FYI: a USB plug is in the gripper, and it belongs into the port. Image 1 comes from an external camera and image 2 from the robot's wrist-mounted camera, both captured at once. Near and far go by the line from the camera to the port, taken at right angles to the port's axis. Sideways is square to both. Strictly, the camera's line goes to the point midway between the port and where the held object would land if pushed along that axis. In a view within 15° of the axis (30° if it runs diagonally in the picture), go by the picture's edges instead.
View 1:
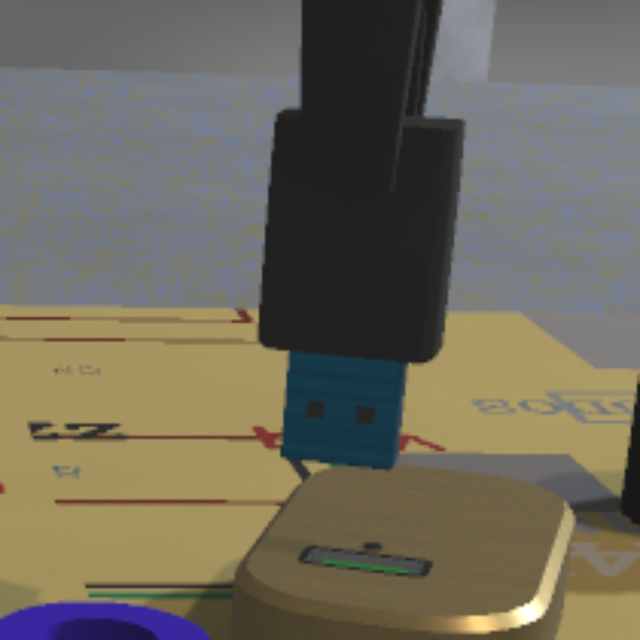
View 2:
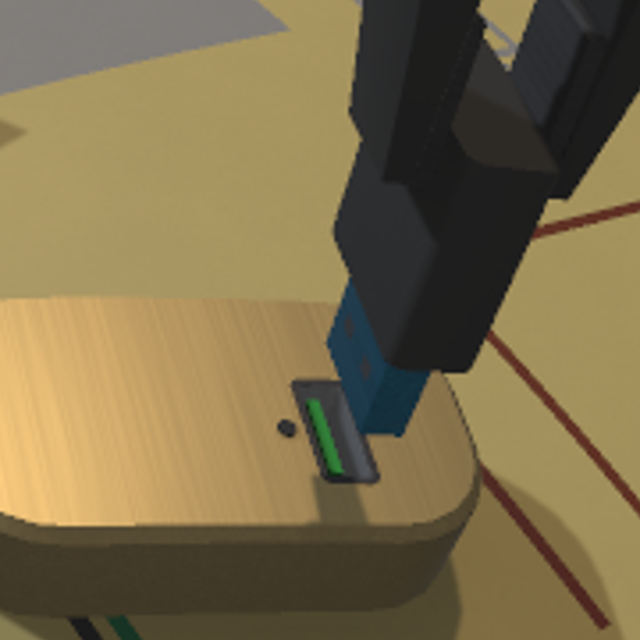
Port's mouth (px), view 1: [365, 561]
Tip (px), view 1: [338, 459]
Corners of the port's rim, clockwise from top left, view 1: [312, 548], [425, 562], [419, 575], [304, 561]
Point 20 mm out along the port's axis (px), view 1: [383, 378]
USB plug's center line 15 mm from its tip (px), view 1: [351, 320]
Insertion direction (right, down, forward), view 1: [-0.03, 0.92, 0.39]
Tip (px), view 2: [363, 389]
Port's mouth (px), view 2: [334, 430]
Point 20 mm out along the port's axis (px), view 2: [390, 289]
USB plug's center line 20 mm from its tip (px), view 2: [424, 234]
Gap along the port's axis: 10.5 mm
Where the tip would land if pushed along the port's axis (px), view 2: [334, 460]
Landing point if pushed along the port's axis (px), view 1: [330, 553]

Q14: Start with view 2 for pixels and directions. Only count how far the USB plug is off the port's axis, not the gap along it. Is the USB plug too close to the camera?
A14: Yes.

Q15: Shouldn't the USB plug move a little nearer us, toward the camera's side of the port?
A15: No
